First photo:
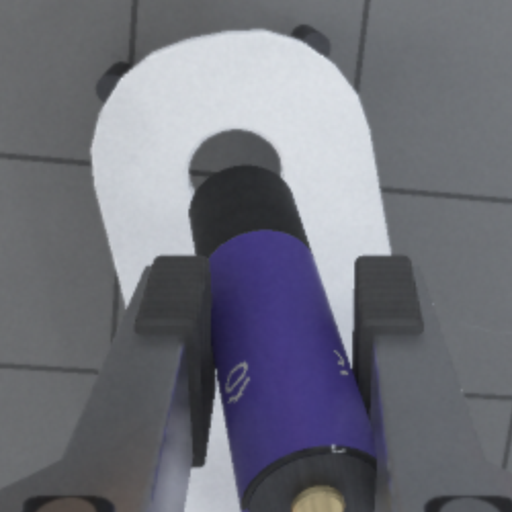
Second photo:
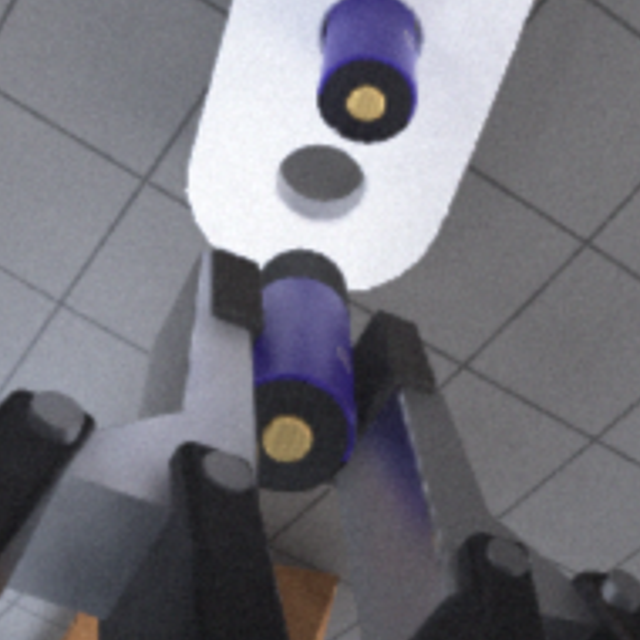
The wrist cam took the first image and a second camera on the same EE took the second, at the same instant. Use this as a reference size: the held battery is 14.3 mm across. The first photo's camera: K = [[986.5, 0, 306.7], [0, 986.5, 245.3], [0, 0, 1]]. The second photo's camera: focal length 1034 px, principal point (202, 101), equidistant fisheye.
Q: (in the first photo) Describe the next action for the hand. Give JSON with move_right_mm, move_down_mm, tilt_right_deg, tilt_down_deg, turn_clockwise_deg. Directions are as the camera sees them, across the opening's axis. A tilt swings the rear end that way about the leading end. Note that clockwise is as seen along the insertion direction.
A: {"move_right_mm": 0.1, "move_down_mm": 1.8, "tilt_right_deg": -6, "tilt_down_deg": -20, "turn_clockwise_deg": 0}
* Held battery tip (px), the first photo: (241, 209)
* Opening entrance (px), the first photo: (236, 177)
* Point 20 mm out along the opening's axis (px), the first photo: (240, 207)
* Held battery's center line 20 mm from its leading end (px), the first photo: (265, 302)
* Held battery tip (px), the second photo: (300, 293)
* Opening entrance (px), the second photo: (320, 185)
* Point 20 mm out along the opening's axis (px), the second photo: (310, 252)
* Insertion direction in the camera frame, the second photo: [0.17, -0.45, 0.88]
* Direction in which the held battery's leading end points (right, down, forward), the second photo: [0.12, -0.12, 0.99]
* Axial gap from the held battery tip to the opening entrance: 28.5 mm
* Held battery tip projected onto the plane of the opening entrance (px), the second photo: (315, 193)
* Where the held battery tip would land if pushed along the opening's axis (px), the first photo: (235, 166)

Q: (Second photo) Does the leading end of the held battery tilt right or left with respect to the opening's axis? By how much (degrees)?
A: 1° left
